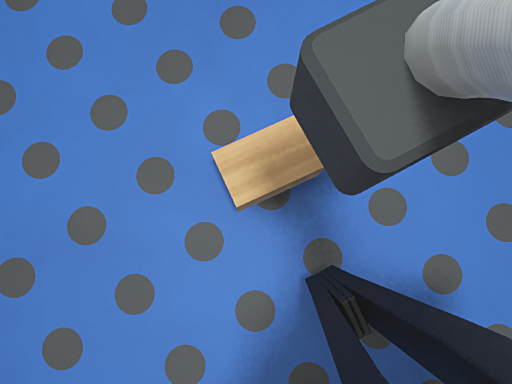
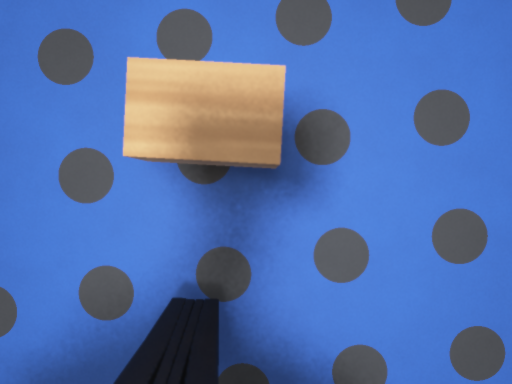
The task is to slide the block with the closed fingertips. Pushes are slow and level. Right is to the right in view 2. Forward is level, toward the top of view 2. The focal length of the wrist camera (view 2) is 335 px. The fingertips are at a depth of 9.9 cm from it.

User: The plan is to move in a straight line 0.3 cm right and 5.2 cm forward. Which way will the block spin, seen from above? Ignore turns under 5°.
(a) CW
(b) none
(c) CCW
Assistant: b

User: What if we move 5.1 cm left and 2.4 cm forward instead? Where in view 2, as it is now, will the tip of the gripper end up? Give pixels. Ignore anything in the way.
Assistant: [22, 239]

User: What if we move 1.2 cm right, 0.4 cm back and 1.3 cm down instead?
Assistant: [237, 316]
